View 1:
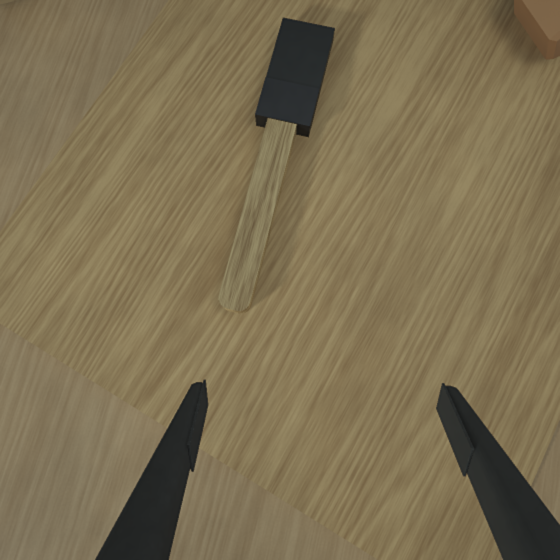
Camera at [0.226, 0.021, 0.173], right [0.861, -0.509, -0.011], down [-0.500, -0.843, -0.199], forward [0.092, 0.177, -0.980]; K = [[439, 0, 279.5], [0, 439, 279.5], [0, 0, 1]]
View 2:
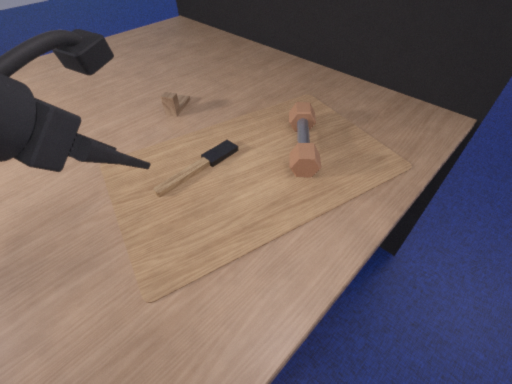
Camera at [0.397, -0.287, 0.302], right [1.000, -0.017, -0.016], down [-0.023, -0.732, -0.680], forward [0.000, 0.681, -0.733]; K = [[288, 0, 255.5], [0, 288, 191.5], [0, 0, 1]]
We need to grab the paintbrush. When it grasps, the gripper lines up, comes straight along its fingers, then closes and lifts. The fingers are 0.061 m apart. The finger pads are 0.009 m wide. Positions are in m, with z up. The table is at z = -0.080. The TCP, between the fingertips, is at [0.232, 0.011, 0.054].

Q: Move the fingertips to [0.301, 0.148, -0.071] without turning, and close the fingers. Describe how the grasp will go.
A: It's held firmly, and lifts cleanly.

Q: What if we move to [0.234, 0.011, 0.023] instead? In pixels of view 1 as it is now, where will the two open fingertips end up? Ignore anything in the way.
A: [228, 384] and [411, 387]

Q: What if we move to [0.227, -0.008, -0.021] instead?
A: [249, 428] and [393, 431]

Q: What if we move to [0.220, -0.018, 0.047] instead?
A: [224, 510] and [455, 514]

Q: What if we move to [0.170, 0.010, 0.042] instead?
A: [19, 507] and [239, 511]
